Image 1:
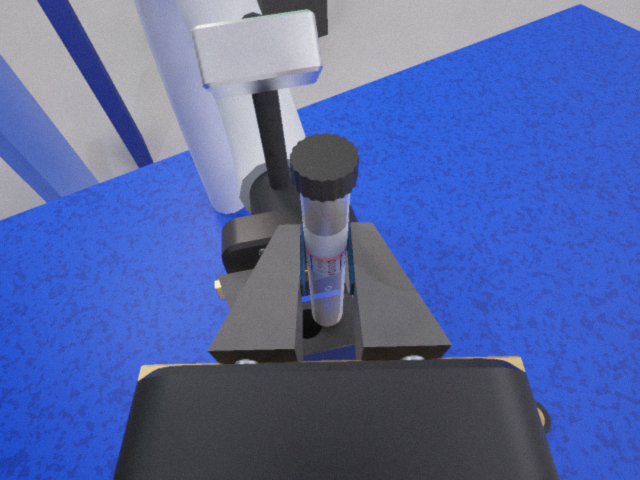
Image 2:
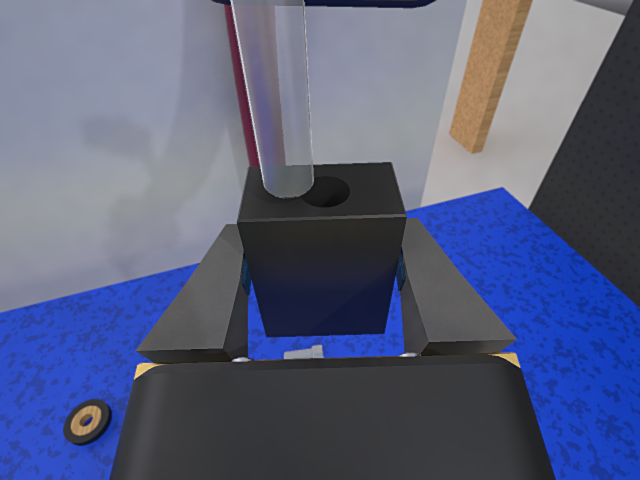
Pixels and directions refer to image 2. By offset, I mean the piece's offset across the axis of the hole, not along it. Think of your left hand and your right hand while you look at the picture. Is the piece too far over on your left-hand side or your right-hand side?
It's too far over on the left-hand side.
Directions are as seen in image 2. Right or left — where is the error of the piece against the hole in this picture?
Left
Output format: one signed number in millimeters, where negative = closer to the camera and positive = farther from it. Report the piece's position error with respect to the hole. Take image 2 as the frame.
-1.0
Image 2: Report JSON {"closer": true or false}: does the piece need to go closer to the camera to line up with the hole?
{"closer": false}
